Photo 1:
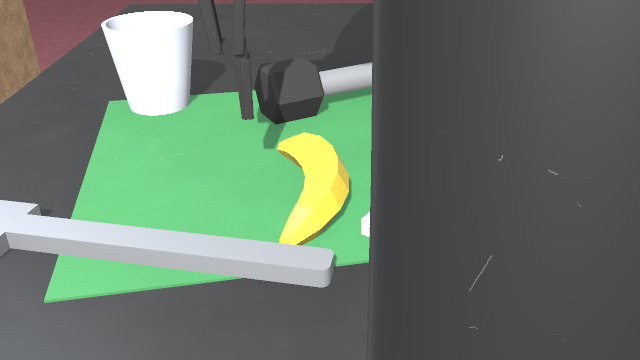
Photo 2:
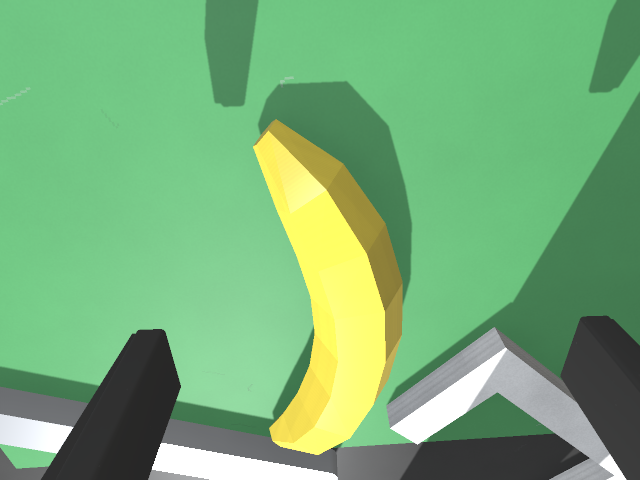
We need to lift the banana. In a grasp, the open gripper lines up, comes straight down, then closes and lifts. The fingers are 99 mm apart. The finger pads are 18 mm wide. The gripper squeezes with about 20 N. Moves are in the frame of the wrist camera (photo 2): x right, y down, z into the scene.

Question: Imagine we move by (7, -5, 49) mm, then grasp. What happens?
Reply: It's held firmly, and lifts cleanly.

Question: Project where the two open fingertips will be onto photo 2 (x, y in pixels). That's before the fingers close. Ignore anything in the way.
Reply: (239, 307) and (509, 299)

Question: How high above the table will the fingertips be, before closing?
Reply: 8 mm

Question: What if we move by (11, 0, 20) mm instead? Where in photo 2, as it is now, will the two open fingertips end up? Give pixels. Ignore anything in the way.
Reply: (233, 340) and (565, 330)
